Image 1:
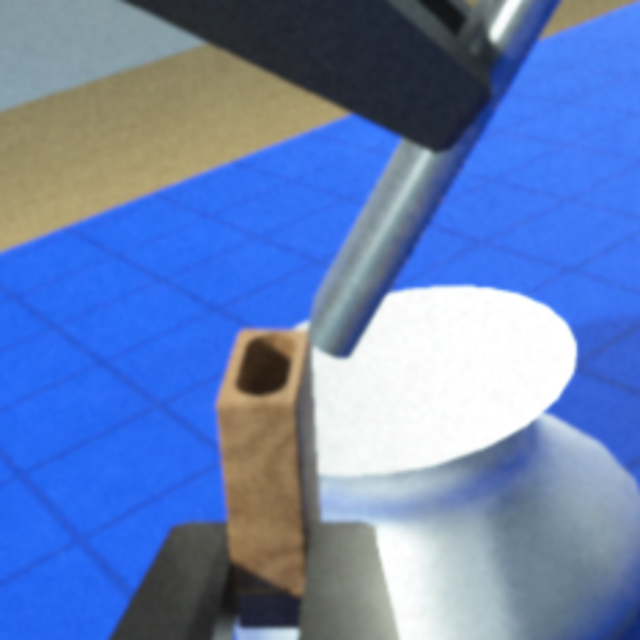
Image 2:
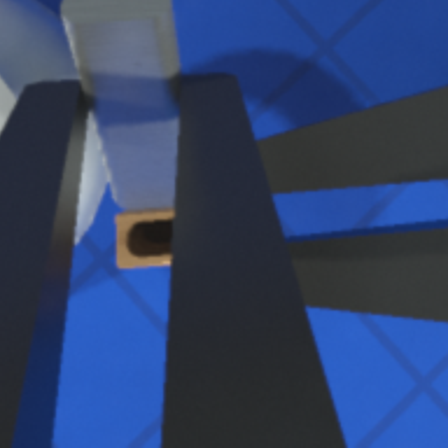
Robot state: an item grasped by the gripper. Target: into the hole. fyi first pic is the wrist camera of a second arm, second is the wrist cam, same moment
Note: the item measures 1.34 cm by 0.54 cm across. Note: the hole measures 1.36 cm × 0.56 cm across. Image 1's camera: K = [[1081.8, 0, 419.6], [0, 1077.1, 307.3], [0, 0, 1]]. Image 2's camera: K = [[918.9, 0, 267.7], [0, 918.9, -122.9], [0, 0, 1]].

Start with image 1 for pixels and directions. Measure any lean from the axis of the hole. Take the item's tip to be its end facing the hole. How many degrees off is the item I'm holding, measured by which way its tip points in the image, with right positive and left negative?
-28°
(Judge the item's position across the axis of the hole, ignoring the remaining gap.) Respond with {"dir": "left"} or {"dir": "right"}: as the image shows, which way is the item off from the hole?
{"dir": "right"}
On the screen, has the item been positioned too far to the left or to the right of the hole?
It has been positioned too far to the right.
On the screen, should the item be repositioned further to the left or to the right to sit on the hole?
It should be repositioned further to the left.
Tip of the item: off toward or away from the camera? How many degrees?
Away, 5°
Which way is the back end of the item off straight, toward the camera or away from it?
Toward the camera, by 5°.
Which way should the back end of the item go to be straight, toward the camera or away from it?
Away from the camera, by 5°.
